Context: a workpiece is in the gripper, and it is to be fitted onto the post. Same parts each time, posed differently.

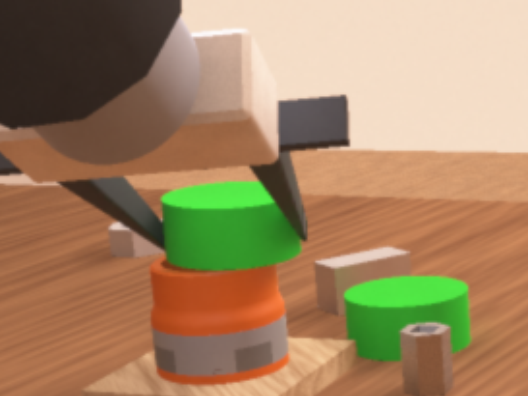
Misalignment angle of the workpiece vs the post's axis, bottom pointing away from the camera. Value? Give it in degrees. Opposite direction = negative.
1
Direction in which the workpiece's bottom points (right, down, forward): [0.04, 0.95, 0.30]

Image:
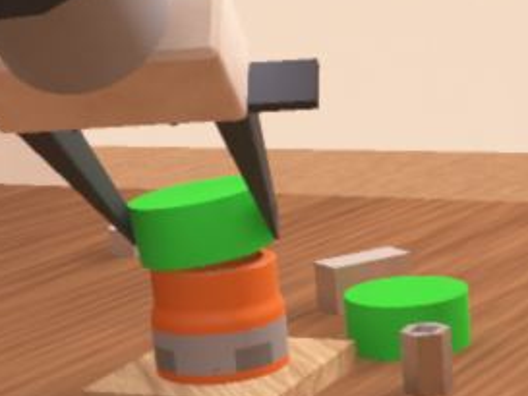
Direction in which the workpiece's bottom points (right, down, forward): [0.17, 0.94, 0.28]

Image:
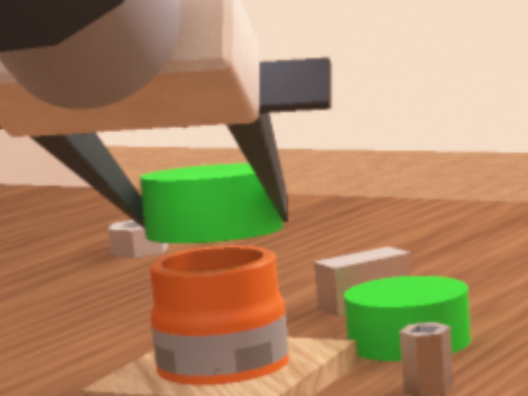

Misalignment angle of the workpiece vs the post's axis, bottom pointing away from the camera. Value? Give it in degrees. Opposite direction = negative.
-3
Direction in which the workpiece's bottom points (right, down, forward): [0.07, 0.97, 0.22]

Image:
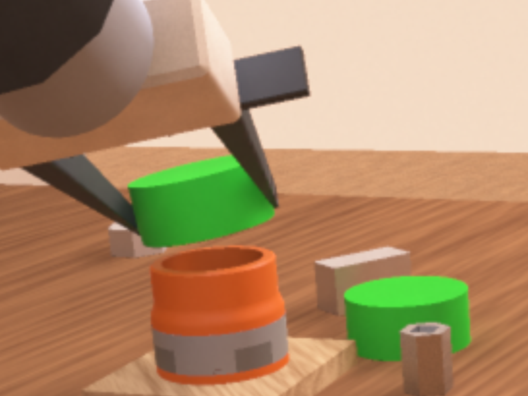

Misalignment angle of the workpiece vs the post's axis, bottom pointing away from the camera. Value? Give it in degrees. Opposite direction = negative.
-2
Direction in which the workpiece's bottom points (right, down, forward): [0.21, 0.94, 0.26]

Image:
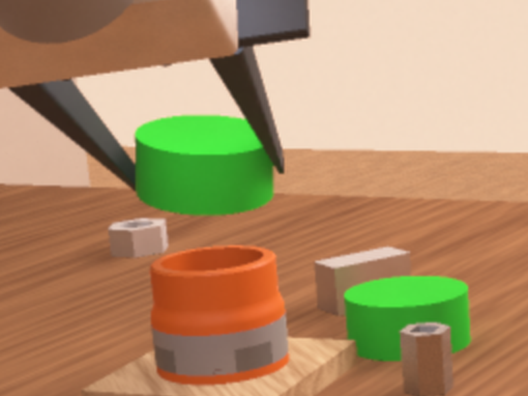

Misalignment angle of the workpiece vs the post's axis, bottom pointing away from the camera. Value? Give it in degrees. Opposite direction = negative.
9
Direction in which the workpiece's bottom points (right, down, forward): [-0.05, 0.91, 0.42]

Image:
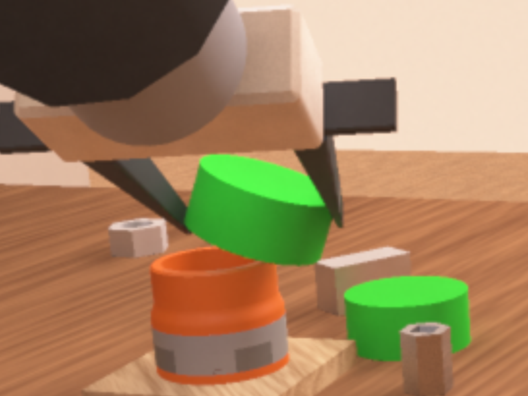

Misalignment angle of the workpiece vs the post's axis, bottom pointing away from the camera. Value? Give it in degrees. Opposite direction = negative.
6
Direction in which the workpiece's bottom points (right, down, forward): [-0.28, 0.90, 0.32]

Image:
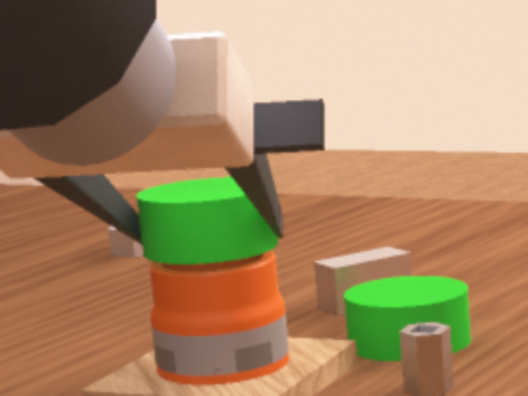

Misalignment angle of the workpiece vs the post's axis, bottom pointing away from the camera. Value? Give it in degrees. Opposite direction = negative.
0
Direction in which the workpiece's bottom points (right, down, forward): [0.07, 0.96, 0.28]

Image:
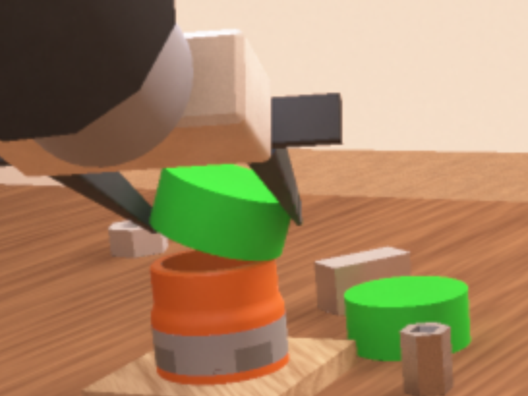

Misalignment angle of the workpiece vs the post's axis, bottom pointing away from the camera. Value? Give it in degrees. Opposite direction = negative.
5
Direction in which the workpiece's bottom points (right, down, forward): [-0.26, 0.91, 0.31]
